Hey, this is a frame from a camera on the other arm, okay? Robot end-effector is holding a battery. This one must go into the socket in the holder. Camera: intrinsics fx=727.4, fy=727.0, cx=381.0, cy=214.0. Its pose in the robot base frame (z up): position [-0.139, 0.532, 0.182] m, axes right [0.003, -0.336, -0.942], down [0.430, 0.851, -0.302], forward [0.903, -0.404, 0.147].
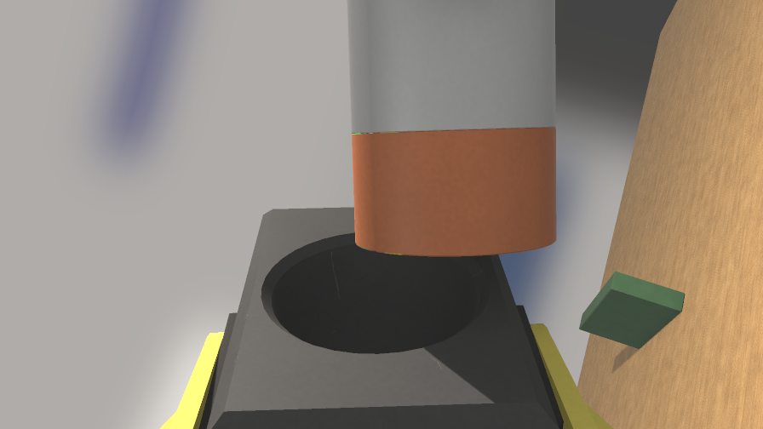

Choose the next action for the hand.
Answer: Tilt the battery's tail end 20 degrees to the near side, pivoting on its tip. Move the battery 13.0 mm left and 4.8 mm to the near side. Then guide it straight in.
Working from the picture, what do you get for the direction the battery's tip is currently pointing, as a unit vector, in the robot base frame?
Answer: [0.53, 0.79, -0.31]
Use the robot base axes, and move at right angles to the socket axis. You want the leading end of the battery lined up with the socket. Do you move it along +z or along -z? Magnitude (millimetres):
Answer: +z, 11.3 mm
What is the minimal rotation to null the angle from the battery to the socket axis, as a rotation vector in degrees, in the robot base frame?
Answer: [0, -8, -19]
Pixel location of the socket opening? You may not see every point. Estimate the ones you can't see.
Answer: (375, 284)
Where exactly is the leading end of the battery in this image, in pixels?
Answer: (454, 241)
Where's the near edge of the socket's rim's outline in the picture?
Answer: (369, 347)
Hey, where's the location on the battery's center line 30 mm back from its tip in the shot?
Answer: (450, 57)
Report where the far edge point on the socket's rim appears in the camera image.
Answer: (380, 235)
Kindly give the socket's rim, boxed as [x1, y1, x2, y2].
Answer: [270, 235, 480, 346]
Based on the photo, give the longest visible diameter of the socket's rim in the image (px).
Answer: 209 px
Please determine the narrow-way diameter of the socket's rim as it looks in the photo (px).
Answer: 111 px
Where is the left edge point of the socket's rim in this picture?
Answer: (272, 282)
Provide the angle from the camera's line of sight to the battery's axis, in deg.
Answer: 82 degrees
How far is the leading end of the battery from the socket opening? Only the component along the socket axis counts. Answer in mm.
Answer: 5.5 mm
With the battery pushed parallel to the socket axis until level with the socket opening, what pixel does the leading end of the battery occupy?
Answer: (453, 269)
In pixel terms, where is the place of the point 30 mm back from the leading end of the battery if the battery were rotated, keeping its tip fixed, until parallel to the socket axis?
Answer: (460, 62)
